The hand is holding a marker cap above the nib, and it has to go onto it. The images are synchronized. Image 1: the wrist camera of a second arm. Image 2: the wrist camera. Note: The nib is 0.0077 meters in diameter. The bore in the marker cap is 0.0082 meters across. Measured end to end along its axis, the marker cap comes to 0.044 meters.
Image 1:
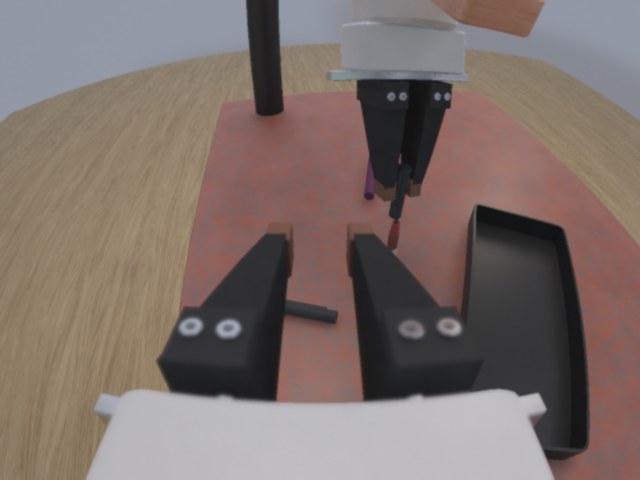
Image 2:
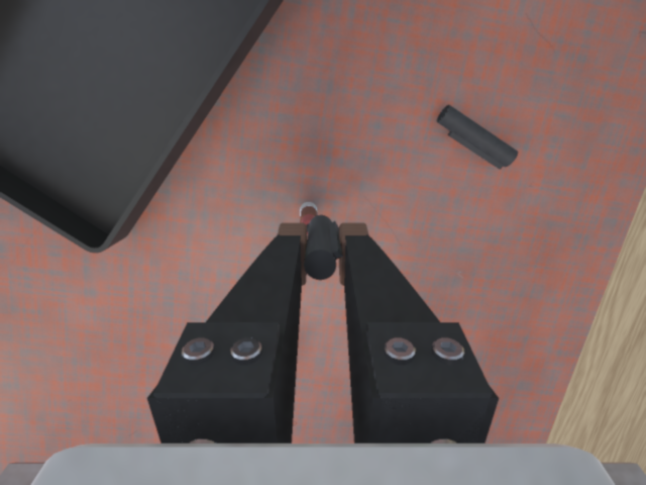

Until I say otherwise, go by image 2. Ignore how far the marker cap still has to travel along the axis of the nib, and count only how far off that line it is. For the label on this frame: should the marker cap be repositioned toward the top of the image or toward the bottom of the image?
Bottom
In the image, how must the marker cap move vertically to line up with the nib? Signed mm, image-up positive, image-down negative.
-3 mm
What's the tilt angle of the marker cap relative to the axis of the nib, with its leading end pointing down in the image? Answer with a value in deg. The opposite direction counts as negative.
-2
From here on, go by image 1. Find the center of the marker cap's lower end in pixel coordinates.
(394, 215)
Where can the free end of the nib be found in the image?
(397, 216)
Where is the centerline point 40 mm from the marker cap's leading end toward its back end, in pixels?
(403, 171)
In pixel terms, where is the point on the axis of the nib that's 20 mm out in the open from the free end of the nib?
(400, 196)
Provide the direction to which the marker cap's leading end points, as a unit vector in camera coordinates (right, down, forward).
[-0.02, 0.74, 0.67]
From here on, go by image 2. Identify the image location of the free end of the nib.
(310, 231)
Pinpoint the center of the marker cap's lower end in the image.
(320, 226)
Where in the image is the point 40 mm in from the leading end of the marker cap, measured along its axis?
(320, 260)
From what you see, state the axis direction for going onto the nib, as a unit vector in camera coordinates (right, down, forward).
[-0.05, -0.28, 0.96]
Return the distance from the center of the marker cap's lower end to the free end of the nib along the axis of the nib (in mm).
5 mm
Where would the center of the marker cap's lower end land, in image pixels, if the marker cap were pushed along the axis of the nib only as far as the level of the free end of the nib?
(320, 223)
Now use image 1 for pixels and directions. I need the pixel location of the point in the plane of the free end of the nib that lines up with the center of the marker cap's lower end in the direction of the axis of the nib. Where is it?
(394, 219)
